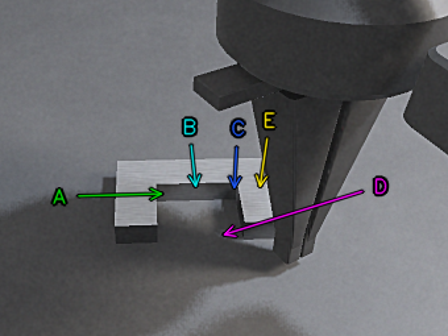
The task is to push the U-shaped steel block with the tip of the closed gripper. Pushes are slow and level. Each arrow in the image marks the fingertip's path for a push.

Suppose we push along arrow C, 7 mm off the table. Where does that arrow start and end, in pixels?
From [236, 147] to [234, 187]

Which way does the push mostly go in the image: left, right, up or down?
down

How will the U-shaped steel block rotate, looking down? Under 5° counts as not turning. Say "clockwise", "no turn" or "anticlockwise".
clockwise
